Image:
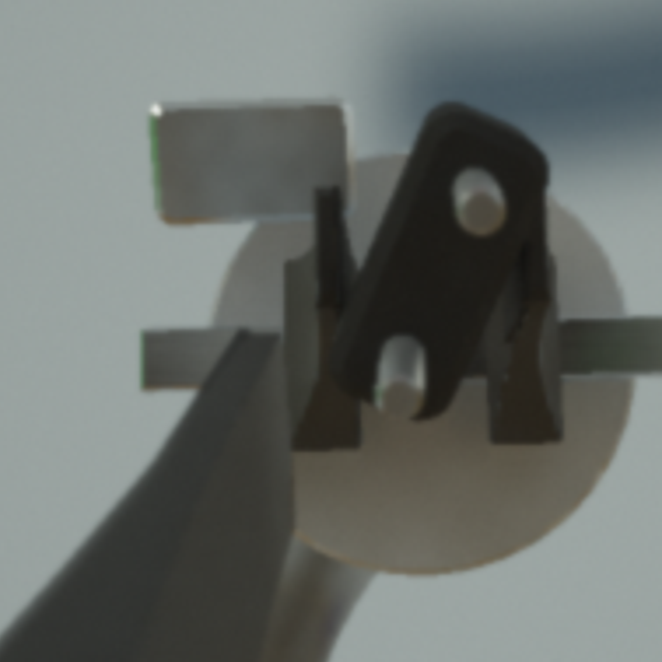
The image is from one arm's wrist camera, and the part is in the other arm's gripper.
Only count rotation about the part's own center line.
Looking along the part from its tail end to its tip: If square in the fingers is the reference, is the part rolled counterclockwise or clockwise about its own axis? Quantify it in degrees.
counterclockwise, 24 deg
